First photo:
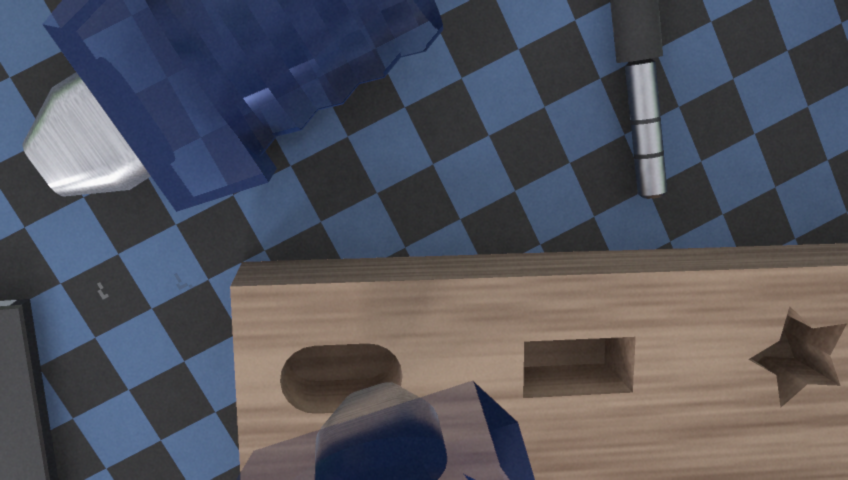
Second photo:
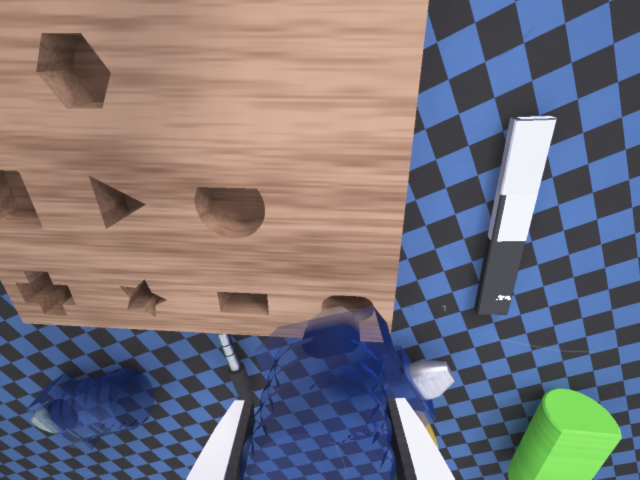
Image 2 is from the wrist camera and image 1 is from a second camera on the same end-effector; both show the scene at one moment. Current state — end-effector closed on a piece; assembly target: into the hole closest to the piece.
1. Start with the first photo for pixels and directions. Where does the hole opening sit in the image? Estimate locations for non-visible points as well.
(341, 378)
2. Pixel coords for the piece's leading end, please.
(373, 401)
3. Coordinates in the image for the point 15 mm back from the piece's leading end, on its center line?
(379, 449)
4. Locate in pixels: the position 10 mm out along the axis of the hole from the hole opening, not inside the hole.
(342, 398)
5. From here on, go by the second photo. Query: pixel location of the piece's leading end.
(333, 314)
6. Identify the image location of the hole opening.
(347, 308)
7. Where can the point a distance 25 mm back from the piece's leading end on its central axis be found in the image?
(329, 348)
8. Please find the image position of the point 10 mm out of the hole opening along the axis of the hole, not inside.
(347, 323)
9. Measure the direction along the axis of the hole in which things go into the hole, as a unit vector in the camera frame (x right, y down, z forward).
[0.07, -0.47, 0.88]
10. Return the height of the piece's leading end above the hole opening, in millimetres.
7
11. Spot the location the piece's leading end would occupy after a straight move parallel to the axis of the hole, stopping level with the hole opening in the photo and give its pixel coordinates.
(334, 303)
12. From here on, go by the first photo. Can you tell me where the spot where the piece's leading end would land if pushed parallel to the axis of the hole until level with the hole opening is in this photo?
(371, 387)
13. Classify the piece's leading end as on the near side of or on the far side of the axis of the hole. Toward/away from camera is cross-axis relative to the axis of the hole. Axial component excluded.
Far side
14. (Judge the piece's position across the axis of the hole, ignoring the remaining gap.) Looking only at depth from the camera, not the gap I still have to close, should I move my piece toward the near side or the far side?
Toward the near side.
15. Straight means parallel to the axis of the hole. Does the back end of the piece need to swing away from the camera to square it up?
No
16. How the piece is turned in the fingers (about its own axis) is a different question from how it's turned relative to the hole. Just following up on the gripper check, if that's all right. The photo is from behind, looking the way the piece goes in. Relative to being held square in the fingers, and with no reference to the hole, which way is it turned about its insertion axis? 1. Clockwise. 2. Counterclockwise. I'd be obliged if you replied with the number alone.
2
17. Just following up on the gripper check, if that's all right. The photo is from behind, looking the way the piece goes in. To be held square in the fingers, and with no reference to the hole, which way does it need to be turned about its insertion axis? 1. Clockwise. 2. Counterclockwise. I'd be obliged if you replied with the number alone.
1
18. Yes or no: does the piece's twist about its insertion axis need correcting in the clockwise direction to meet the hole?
Yes
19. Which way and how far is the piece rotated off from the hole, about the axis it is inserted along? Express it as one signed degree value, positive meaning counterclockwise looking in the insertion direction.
+17°
